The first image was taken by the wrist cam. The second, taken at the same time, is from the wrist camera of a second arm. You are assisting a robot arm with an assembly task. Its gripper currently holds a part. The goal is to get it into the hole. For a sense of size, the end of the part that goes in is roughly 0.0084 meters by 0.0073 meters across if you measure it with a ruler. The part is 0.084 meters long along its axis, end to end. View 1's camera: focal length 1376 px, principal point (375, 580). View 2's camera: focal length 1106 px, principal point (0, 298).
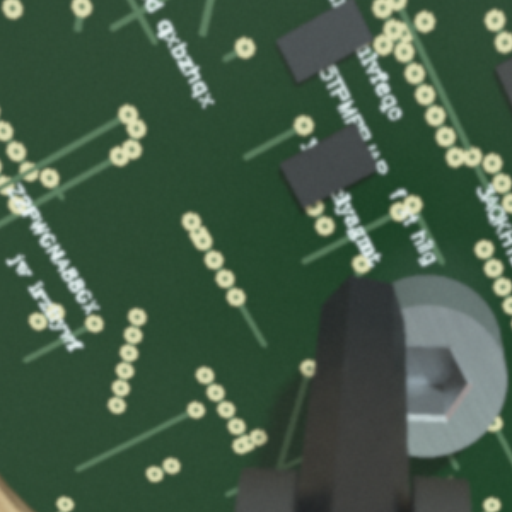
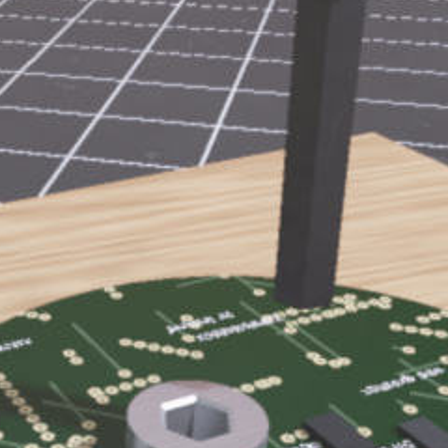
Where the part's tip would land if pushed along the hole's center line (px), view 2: (290, 392)
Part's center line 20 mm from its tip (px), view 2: (317, 148)
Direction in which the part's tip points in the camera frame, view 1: [0.01, -0.52, 0.85]
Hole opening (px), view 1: (426, 383)
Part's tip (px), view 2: (303, 296)
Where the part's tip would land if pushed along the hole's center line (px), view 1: (367, 269)
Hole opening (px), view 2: (197, 417)
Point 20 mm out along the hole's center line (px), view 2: (209, 279)
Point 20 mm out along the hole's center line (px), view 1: (428, 457)
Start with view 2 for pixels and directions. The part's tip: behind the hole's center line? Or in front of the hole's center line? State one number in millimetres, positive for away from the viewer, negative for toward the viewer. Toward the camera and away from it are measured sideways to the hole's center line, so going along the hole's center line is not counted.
8.7
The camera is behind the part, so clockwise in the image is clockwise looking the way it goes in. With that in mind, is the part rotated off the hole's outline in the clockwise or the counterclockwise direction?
It's rotated off in the clockwise direction.
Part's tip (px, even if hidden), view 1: (363, 312)
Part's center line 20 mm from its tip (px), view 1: (359, 395)
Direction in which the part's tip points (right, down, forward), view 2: [0.05, 0.87, 0.48]
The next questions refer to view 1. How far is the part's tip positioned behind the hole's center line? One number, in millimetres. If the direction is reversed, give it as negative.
-12.7
